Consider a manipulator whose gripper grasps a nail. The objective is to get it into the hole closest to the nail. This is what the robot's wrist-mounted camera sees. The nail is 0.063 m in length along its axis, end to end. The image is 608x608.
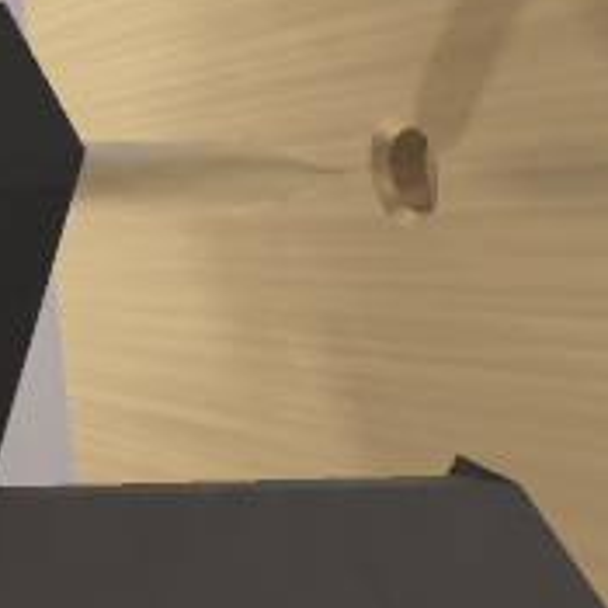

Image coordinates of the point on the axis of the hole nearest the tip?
(335, 171)
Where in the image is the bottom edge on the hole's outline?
(408, 213)
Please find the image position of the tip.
(344, 174)
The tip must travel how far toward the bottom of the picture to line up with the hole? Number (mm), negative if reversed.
-0.2
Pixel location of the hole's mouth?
(402, 170)
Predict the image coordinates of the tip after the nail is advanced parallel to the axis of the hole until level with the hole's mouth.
(412, 173)
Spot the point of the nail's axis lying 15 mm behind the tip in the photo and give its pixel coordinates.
(104, 178)
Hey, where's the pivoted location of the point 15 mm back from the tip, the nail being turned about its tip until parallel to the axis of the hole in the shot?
(103, 178)
